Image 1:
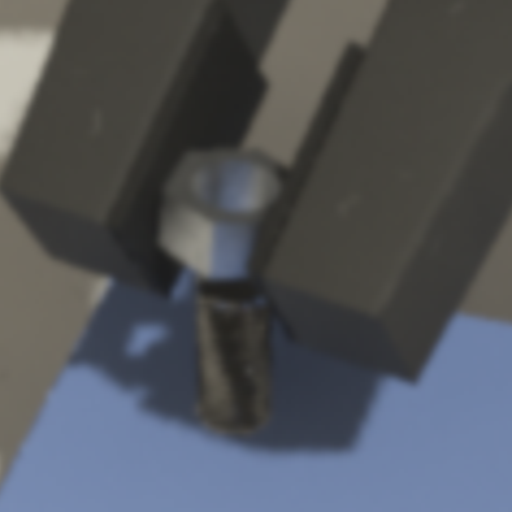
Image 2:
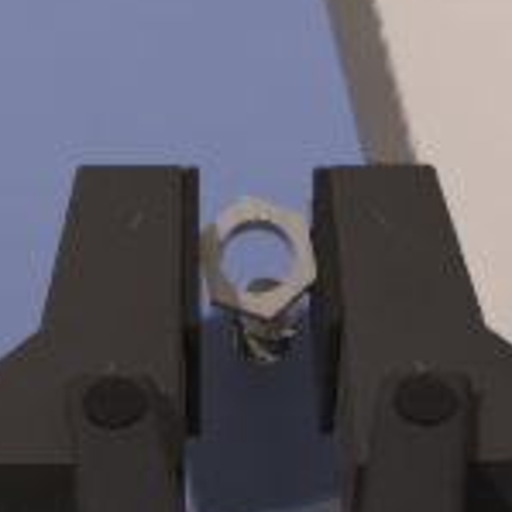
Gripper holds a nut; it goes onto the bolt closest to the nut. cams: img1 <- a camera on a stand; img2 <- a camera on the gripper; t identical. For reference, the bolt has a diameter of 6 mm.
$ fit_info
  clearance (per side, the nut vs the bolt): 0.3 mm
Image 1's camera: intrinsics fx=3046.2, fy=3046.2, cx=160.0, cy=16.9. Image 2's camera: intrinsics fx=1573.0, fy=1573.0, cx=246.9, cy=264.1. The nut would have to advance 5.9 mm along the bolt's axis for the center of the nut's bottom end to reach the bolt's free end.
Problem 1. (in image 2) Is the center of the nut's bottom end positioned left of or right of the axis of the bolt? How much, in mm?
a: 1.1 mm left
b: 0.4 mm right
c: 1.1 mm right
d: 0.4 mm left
a
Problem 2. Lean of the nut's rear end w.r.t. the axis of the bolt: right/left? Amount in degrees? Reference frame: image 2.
left, 2 deg
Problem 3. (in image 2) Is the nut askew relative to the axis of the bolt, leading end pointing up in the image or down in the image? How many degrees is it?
up, 5 deg
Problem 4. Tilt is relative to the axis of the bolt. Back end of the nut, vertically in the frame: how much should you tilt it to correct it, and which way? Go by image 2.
5°, up
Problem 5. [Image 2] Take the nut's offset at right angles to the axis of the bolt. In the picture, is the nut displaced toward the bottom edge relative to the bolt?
No
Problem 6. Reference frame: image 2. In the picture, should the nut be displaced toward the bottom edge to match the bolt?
Yes
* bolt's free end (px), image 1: (234, 281)
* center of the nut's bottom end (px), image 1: (231, 242)
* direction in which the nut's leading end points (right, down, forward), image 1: [-0.06, 0.86, 0.51]
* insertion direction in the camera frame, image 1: [0.01, 0.83, 0.56]
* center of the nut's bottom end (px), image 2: (257, 265)
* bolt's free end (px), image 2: (266, 306)
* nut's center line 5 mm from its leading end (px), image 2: (257, 256)
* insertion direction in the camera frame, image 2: [-0.03, 0.26, 0.97]
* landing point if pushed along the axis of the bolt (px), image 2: (255, 282)
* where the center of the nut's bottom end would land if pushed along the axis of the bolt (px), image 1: (231, 303)
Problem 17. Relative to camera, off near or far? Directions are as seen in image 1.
Near
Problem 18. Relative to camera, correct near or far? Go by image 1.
Far
